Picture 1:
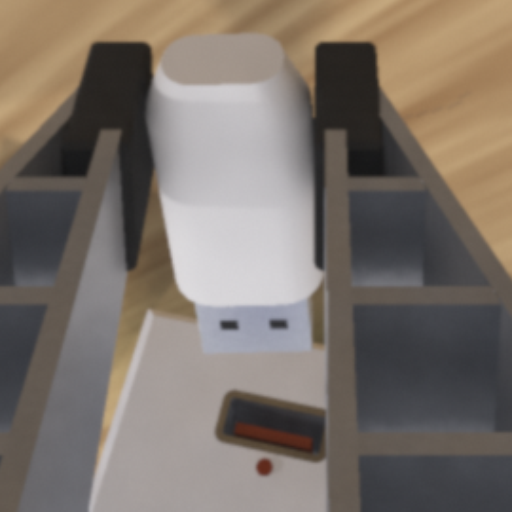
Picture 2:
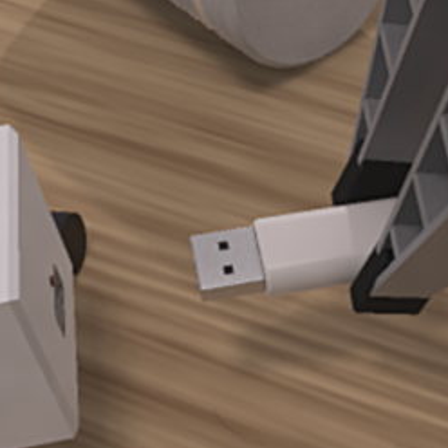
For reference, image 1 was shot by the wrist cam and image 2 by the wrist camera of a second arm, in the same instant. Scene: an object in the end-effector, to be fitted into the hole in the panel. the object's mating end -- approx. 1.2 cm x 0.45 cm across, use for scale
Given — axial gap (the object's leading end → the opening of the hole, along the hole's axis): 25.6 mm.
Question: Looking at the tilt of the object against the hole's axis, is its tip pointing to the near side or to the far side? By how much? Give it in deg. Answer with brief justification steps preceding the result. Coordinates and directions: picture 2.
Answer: If it were straight, the object would be seen about 85° from end-on
It's seen about 91° from end-on
Its rear end leans 91 - 85 = 6° to the far side, so its tip points to the near side
=> Near side, 6°
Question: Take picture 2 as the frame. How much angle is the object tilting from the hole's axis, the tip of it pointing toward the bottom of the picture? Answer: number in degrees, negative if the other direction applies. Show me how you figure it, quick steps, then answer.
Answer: Tip at [196, 269]
30 mm back along its center line: [354, 243]
If it were straight, that would be at [355, 238]
The difference has a component of 4.7 px toward the bottom of the picture
At about 5.36 px/mm, that's 4.7 / 5.36 = 0.9 mm
Its rear end leans asin(0.9 / 30) = 2° that way, so its tip points toward the top of the picture
=> -2
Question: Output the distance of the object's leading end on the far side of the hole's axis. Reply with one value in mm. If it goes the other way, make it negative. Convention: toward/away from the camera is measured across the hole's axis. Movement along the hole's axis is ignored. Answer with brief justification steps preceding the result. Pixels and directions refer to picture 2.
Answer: Picture 2: tip at [196, 269], hole at [59, 300]
Picture 1: tip at [258, 334], hole at [274, 425]
Let g be the gap along the axis, d the offset away from picture 2's camera, and s the offset downward in picture 2
s ≈ -0.9 mm
In picture 2 it looks 25.1 mm out along the axis: 0.98 g + 0.19 d = 25.1
In picture 1 it looks 9.4 mm out along the axis: 0.37 g + 0.84 d + 0.4 s = 9.4
Solving: g = 25.5 mm, d = 0.4 mm
=> 0.4
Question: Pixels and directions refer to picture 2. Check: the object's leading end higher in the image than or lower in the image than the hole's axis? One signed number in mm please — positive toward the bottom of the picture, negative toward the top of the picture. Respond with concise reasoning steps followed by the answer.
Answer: Tip at [196, 269], hole at [59, 300]
Gap along the axis ≈ 25.6 mm
Pushed straight in, it lands at [58, 295]
Its miss has a component of 4.7 px toward the top of the picture
Scale that way ≈ 5.47 px/mm
Offset = 4.7 / 5.47 = 0.9 mm
=> -0.9
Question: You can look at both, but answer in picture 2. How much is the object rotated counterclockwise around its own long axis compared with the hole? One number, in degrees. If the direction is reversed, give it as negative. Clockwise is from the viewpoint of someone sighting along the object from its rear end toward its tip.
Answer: 12
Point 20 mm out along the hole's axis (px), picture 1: [268, 354]
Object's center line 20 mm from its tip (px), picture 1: [244, 226]
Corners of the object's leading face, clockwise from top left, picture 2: [189, 235], [200, 290], [202, 302], [191, 248]
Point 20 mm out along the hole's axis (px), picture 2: [167, 279]
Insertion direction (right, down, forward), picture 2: [-0.98, 0.19, -0.06]
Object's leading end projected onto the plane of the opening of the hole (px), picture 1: [267, 427]
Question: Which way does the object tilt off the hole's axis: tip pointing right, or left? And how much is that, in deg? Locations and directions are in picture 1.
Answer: Right, 1°
